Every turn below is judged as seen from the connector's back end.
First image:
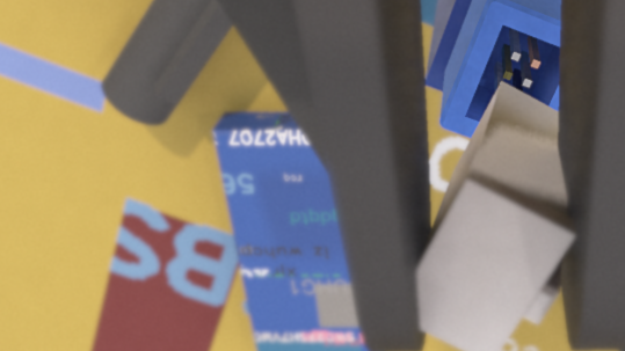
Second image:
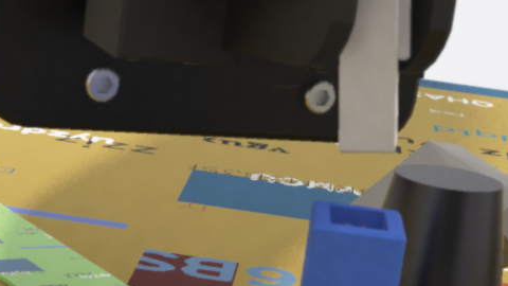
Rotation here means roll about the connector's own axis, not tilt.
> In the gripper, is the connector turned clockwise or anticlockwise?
Clockwise
